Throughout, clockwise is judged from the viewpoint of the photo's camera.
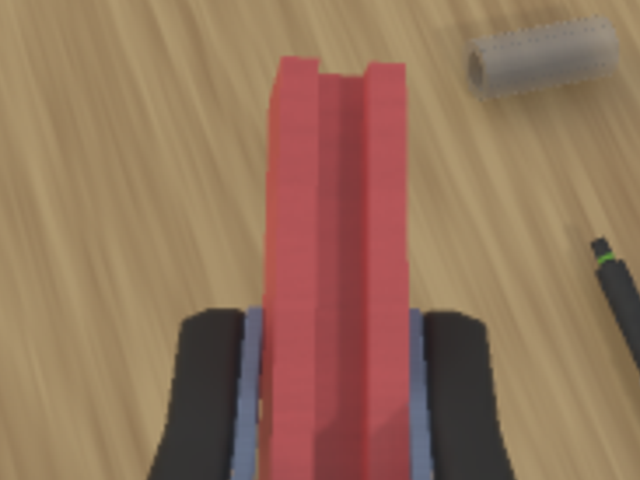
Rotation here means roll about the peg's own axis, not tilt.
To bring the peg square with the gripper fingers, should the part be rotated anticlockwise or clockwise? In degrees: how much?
8° anticlockwise
